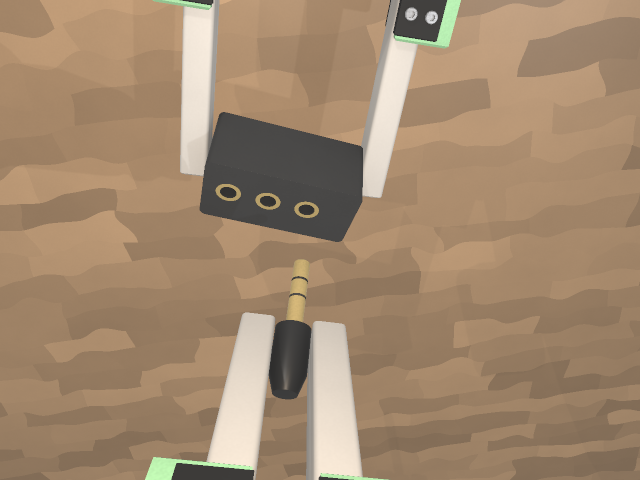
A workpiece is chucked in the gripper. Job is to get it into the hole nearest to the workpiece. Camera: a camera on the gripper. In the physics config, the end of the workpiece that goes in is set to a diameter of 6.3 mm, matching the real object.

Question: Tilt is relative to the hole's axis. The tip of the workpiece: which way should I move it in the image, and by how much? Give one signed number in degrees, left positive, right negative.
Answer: 1.5°

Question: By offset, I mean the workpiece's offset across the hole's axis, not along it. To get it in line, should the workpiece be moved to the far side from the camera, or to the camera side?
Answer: To the far side from the camera, 2.4 mm.
